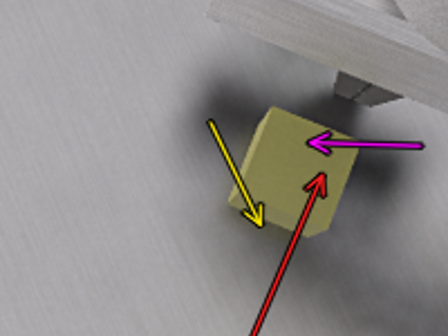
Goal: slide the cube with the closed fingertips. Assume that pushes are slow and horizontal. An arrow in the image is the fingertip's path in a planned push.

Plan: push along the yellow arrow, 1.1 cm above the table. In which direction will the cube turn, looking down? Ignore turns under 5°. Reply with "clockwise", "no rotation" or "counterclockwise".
counterclockwise
